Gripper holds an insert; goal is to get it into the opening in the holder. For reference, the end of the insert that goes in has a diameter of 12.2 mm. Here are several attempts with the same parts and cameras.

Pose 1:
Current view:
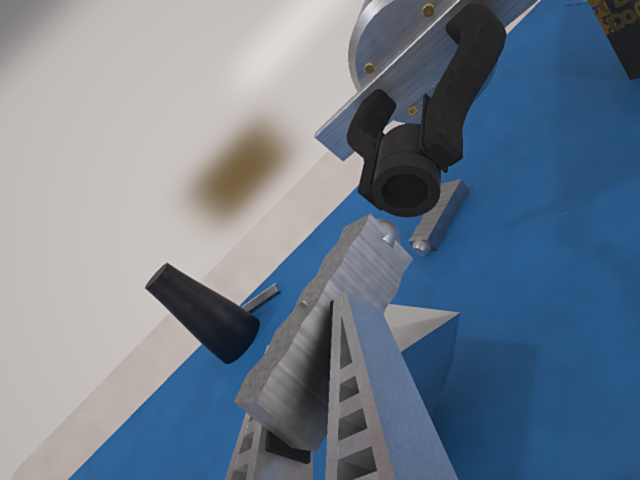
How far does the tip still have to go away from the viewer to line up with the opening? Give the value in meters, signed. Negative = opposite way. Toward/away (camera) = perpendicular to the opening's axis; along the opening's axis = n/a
-0.0046

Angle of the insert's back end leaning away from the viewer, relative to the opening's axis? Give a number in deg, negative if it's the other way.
0.8
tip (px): (385, 230)

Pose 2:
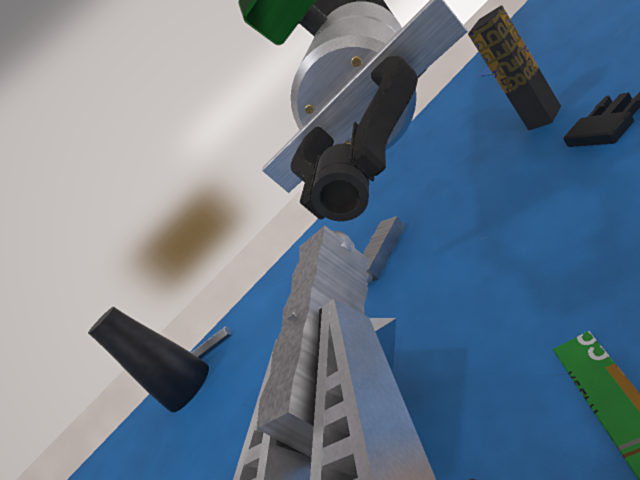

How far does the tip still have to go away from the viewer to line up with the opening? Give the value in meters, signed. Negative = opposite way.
-0.0015

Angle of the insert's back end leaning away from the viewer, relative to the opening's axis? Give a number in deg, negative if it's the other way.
1.4
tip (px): (336, 242)

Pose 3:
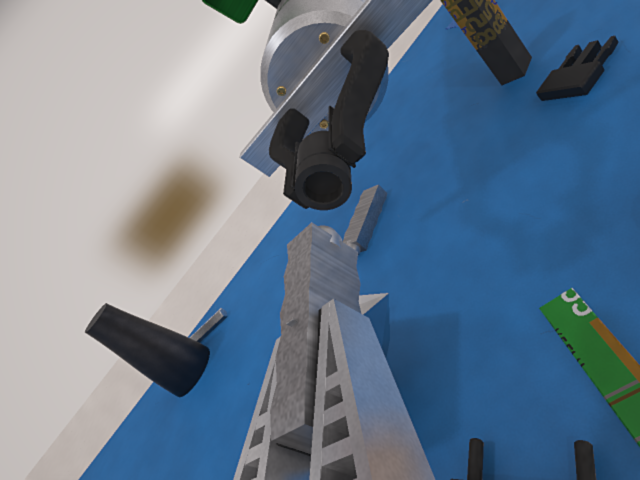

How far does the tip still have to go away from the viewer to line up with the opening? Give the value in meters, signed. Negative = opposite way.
0.0004

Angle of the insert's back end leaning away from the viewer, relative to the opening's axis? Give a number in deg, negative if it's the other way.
0.0
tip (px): (322, 236)
